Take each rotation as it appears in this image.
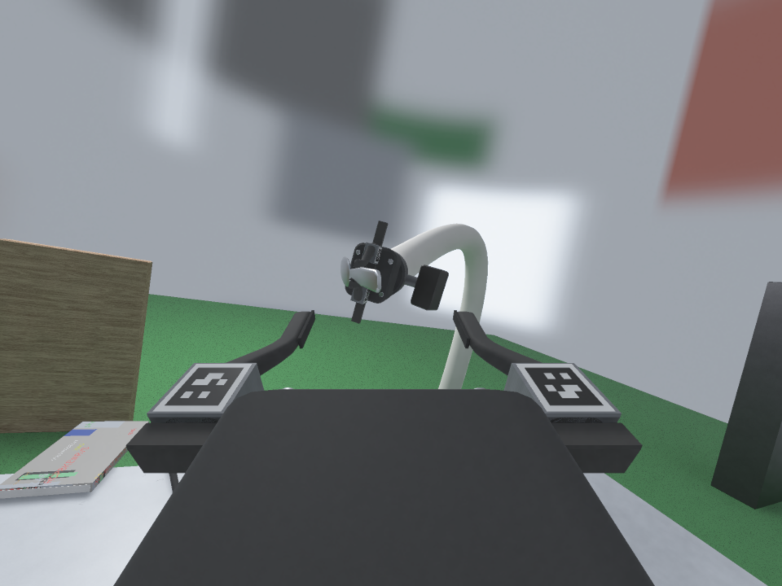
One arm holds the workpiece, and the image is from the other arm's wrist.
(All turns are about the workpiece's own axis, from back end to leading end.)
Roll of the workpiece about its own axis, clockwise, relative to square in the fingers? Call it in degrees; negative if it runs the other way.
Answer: -17
